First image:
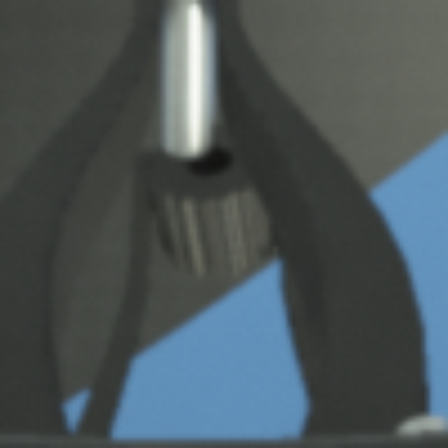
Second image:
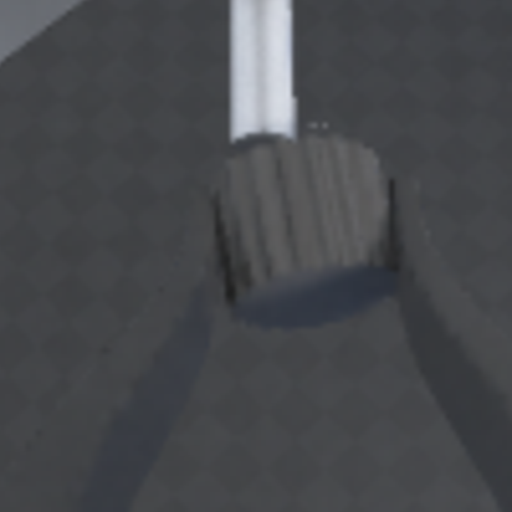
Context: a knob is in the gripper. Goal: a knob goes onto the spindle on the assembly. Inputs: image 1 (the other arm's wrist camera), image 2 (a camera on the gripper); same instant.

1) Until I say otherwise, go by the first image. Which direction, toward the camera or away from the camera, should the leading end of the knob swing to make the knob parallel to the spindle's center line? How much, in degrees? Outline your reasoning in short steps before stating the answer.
Leading end at (209, 161)
10 mm back along its center line: (217, 205)
If it were straight, that would be at (208, 202)
The difference has a component of 3.0 px toward the camera
At about 3.9 px/mm, that's 3.0 / 3.9 = 0.8 mm
Its back end leans asin(0.8 / 10) = 5° that way, so its leading end points away from the camera
Final answer: 5° toward
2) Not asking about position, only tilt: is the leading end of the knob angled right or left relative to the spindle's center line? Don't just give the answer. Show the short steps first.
Leading end at (209, 161)
10 mm back along its center line: (217, 205)
If it were straight, that would be at (208, 202)
The difference has a component of 8.3 px right
At about 5.66 px/mm, that's 8.3 / 5.66 = 1.5 mm
Its back end leans asin(1.5 / 10) = 9° that way, so its leading end points left
Final answer: left
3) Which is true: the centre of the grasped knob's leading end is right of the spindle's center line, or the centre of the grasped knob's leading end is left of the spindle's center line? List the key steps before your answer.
Leading end at (209, 161), spindle at (187, 141)
Gap along the axis ≈ 4.7 mm
Pushed straight on, it lands at (210, 140)
Its miss has a component of 22.8 px right
Scale that way ≈ 5.93 px/mm
Offset = 22.8 / 5.93 = 3.8 mm
Final answer: right
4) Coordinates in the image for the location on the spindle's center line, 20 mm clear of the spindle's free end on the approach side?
(187, 224)
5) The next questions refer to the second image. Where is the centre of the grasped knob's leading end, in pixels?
(293, 176)
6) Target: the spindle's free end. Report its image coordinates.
(263, 143)
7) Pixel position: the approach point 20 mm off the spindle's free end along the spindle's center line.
(266, 289)
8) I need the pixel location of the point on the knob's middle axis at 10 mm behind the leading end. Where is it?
(307, 246)
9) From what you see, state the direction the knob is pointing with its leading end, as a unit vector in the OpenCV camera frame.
[-0.15, -0.86, 0.49]
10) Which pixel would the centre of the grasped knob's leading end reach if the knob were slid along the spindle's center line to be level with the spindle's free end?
(292, 143)
